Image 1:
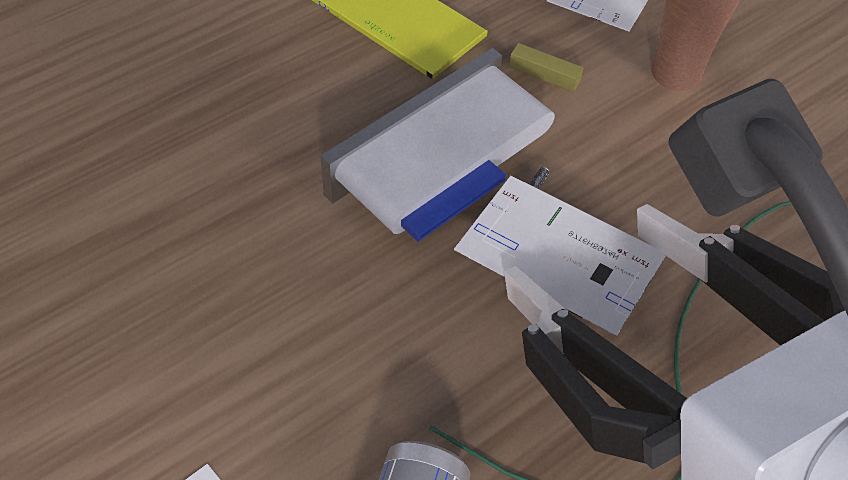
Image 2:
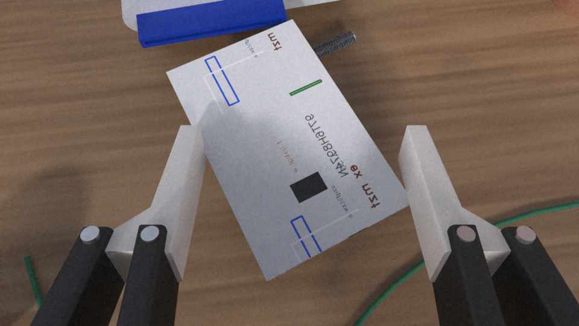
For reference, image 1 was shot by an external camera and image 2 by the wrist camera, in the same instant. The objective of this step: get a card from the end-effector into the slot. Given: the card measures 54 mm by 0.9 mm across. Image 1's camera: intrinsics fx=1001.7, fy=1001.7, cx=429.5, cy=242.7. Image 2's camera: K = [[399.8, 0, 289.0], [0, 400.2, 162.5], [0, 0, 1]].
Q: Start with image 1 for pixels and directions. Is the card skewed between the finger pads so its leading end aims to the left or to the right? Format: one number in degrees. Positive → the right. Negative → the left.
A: -28
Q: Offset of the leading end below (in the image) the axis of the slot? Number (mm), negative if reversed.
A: -5.0
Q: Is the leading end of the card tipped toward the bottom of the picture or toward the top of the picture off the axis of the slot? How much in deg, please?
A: Down, 14°
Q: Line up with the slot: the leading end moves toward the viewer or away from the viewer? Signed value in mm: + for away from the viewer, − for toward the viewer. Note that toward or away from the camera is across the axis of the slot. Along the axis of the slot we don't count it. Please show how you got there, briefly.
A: Image 1: leading end at (482, 211), slot at (462, 207)
Image 2: leading end at (231, 45), slot at (214, 31)
Let g be the gap along the axis, d the offset away from image 1's camera, and s the offset downward in image 1
s ≈ -5.0 mm
In image 1 it looks 8.7 mm out along the axis: 0.91 g + 0.41 d = 8.7
In image 2 it looks 5.3 mm across the axis (right is positive): 0.55 d - 0.84 s = 5.3
Solving: g = 8.7 mm, d = 2.0 mm
=> -2.0
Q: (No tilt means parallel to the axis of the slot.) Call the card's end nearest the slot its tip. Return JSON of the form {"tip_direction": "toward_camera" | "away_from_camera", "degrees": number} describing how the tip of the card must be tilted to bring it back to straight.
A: {"tip_direction": "away_from_camera", "degrees": 7}
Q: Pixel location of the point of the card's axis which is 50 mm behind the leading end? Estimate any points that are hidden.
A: (573, 258)
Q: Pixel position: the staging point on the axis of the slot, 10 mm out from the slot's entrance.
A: (476, 219)
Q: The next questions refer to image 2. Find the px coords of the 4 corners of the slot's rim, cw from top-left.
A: (146, 41), (280, 18), (280, 21), (147, 44)
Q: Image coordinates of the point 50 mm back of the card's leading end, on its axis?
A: (290, 149)
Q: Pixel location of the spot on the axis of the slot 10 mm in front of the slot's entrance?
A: (218, 51)
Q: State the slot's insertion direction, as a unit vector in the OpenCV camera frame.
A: [-0.21, -0.91, 0.35]
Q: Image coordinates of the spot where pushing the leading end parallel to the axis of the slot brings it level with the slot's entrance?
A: (227, 27)
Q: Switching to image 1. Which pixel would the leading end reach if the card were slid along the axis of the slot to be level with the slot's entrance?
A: (470, 200)
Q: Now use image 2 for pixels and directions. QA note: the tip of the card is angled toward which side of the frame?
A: Left
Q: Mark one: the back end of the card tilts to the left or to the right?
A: right
